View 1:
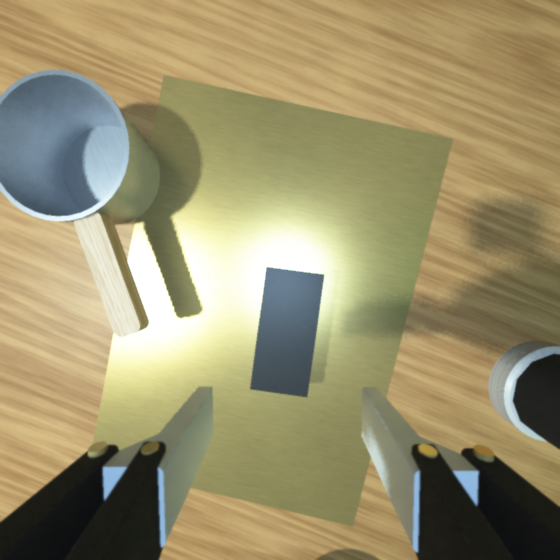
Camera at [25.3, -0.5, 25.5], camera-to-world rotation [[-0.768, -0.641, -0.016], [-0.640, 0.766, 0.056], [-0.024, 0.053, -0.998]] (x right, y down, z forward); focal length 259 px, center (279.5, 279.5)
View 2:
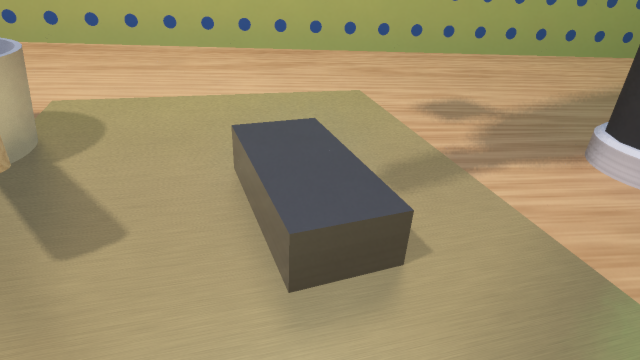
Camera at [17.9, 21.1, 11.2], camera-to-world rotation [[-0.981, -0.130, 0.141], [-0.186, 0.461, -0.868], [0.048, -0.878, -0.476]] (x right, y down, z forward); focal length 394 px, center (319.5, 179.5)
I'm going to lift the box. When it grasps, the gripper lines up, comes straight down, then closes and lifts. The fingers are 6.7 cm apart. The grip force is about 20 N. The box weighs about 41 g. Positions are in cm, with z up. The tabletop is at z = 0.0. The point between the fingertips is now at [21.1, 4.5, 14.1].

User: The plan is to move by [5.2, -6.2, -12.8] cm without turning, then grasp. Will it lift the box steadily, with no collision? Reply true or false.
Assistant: false

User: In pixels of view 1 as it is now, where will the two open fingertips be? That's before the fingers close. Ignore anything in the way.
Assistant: [249, 249] and [321, 249]
